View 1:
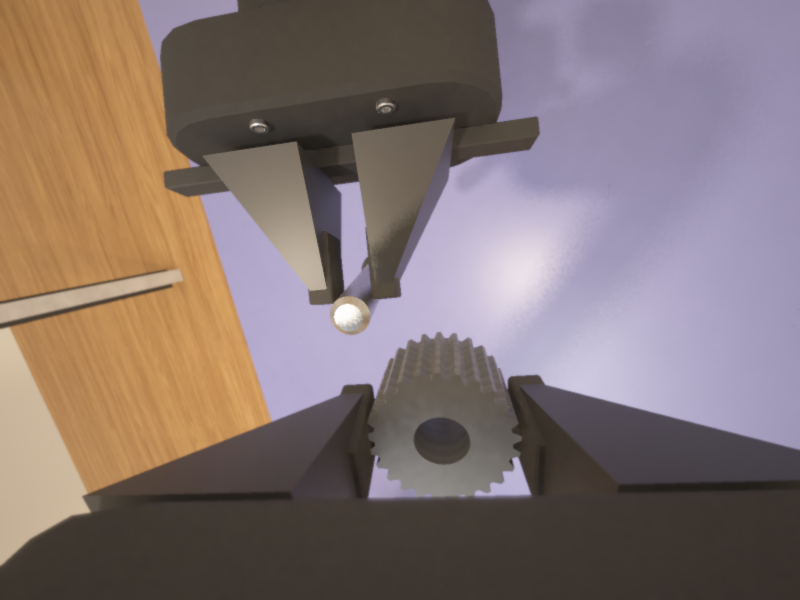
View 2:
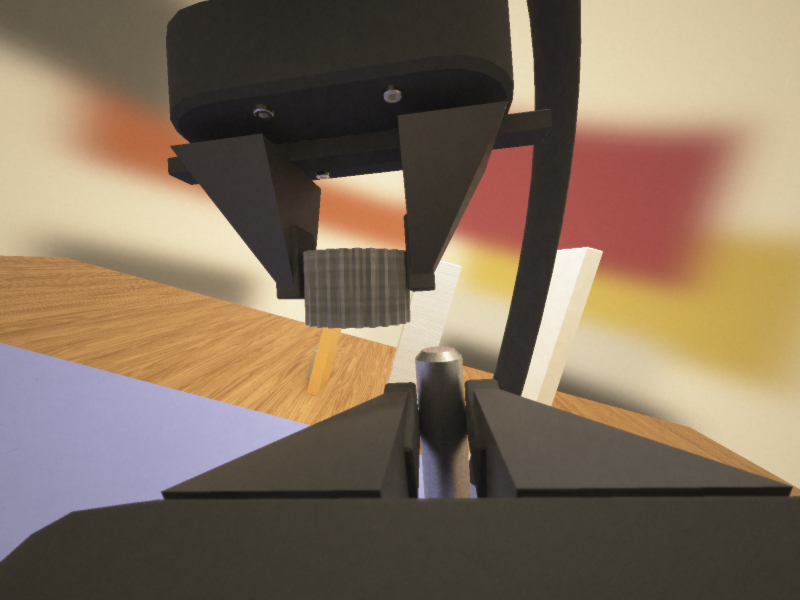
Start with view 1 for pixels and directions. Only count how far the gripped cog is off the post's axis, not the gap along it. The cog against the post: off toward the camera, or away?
away

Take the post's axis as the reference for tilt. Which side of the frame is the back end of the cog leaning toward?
Left

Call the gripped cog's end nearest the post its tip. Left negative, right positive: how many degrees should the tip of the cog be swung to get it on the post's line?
-3°

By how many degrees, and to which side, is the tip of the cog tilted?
3° to the right

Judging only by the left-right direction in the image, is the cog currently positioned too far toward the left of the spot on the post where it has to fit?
No
